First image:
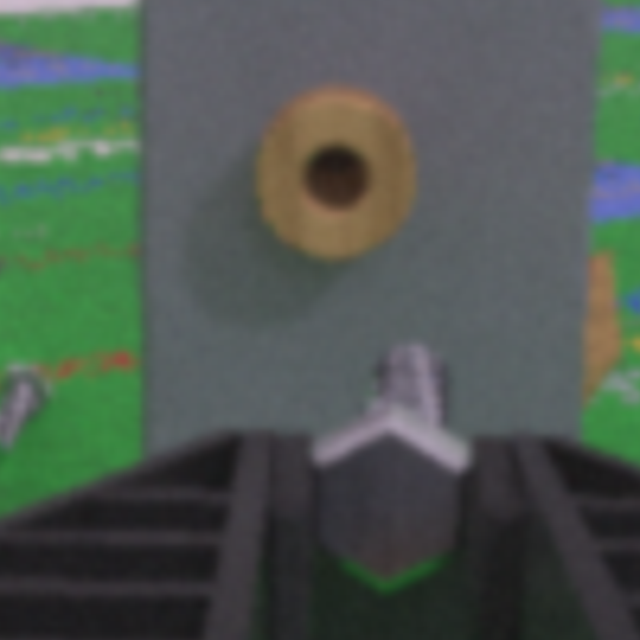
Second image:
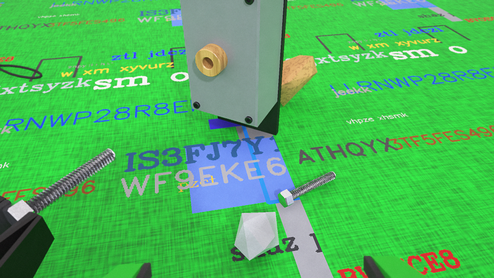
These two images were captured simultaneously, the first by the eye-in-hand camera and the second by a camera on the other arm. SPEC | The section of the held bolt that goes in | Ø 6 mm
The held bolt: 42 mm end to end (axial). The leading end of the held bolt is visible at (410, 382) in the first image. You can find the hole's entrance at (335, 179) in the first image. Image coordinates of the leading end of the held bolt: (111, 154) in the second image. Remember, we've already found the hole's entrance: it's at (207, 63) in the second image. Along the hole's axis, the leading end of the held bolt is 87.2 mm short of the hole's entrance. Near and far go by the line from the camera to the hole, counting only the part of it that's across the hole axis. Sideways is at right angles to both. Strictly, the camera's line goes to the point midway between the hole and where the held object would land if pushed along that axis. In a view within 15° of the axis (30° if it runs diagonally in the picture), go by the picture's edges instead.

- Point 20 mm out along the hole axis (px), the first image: (336, 213)
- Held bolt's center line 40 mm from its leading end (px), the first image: (389, 497)
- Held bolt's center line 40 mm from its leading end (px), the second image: (19, 216)
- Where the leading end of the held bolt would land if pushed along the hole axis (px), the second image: (215, 66)
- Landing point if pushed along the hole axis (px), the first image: (386, 184)
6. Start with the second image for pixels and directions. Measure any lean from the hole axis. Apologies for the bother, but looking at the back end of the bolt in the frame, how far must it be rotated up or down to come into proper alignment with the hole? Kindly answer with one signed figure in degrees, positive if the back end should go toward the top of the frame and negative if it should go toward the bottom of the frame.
-6°
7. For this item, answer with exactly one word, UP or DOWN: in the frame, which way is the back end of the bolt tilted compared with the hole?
UP
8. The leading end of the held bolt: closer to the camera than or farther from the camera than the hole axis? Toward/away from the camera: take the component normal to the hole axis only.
Closer
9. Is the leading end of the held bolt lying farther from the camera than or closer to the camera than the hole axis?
Closer
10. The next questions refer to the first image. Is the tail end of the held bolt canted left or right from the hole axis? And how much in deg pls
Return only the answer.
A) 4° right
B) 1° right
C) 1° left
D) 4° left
D
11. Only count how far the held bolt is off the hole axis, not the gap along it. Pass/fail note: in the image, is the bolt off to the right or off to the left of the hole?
Off to the right
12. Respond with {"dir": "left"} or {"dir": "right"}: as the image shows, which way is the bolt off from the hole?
{"dir": "right"}
